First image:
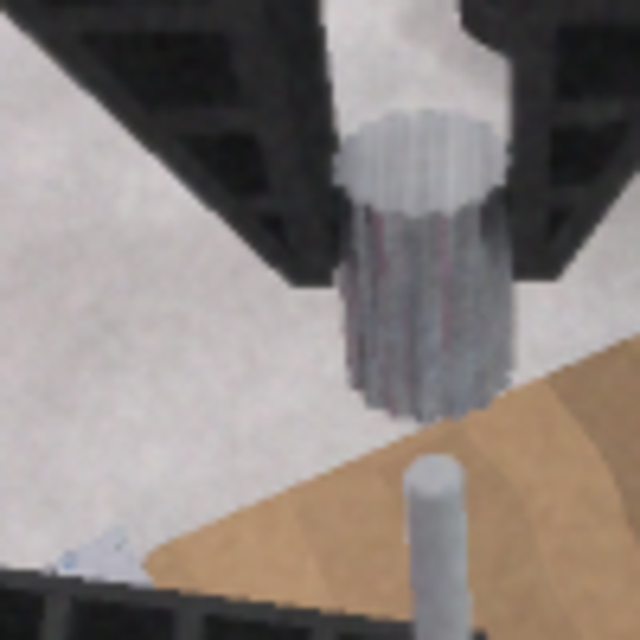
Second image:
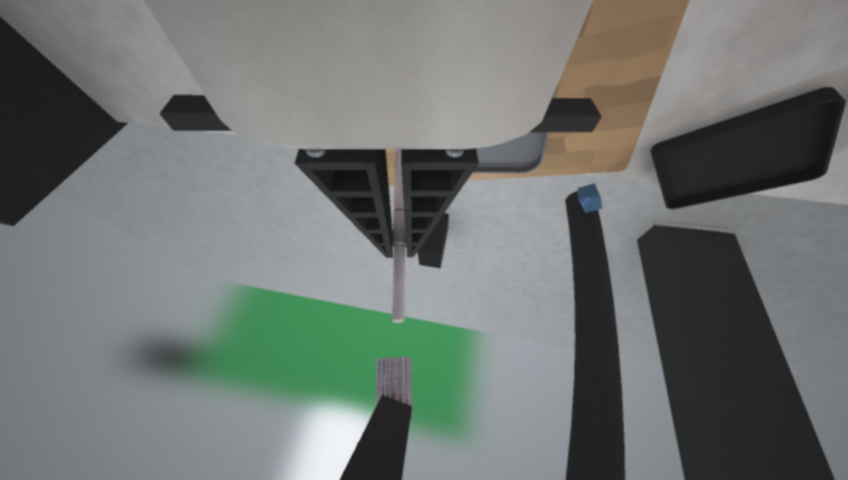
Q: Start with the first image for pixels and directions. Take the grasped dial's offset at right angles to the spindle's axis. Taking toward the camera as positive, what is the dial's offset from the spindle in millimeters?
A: 1 mm

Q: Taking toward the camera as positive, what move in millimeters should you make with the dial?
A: -1 mm

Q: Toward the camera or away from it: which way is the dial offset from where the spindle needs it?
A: Toward
